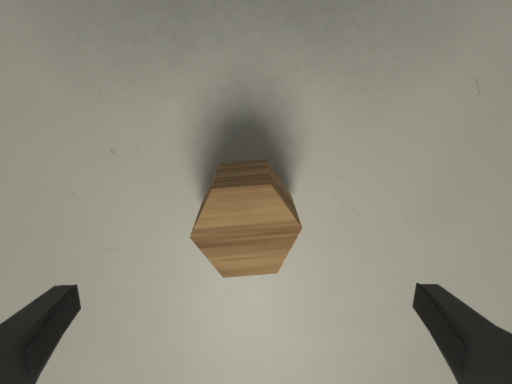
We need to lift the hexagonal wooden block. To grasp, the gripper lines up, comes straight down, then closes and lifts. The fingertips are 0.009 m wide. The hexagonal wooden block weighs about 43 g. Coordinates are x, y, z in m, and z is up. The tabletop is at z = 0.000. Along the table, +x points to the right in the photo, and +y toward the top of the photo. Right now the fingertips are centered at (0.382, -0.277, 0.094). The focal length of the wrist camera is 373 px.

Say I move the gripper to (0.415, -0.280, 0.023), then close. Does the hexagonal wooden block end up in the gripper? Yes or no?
No
